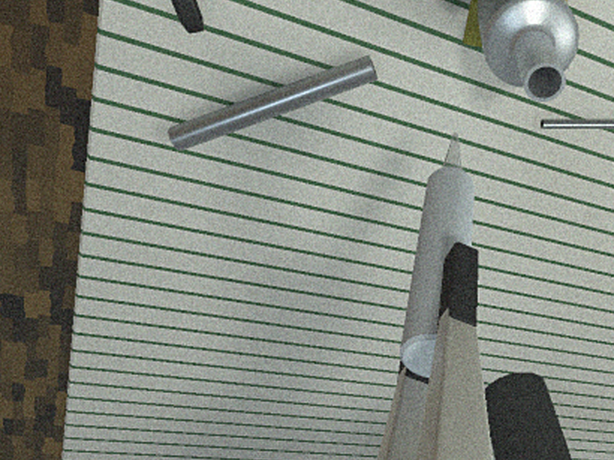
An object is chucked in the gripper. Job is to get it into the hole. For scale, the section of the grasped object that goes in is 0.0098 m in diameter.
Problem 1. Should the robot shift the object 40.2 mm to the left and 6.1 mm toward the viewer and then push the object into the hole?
Not yet. That move goes the wrong way. Tilt the object's rear end 4° to the right, pivoting on its tip. Shift the object 40.2 mm to the right and 6.1 mm toward the viewer. Then slide it straight in.
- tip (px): (455, 134)
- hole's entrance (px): (544, 82)
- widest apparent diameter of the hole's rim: 35 px
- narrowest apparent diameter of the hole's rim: 30 px
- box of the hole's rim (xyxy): [528, 66, 561, 98]
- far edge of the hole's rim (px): (546, 97)
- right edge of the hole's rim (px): (561, 79)
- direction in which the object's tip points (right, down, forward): [0.06, -0.61, 0.79]
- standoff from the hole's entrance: 17.3 mm
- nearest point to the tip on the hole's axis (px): (551, 101)
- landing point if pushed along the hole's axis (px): (454, 115)
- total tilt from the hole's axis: 4°
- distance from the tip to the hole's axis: 40.6 mm
